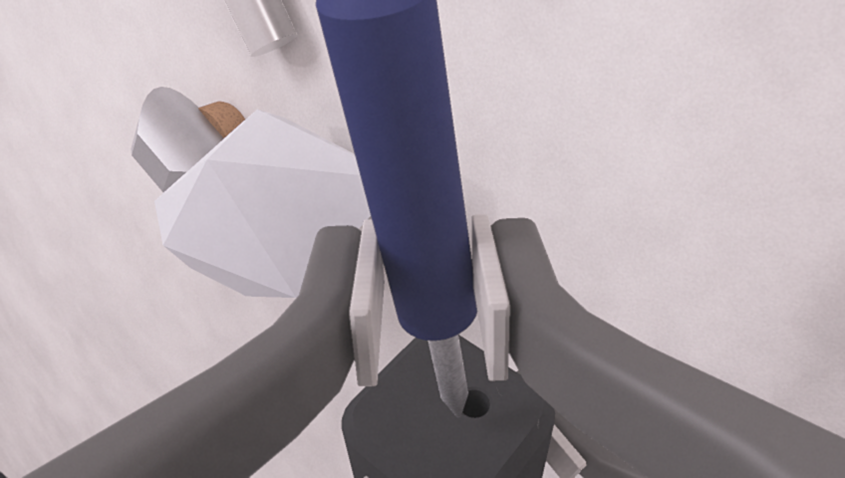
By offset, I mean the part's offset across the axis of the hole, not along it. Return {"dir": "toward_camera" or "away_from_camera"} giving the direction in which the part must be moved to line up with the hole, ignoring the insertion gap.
{"dir": "away_from_camera"}
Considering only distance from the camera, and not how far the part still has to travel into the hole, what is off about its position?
It is too close to the camera
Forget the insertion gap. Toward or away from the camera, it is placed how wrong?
Too much toward the camera
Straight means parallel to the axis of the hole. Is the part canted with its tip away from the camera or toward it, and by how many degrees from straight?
Tip toward the camera, 3°
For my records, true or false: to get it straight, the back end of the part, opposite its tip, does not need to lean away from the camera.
True
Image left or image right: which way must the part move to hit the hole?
Image right
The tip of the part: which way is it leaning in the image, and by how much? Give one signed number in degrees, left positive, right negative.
-7°
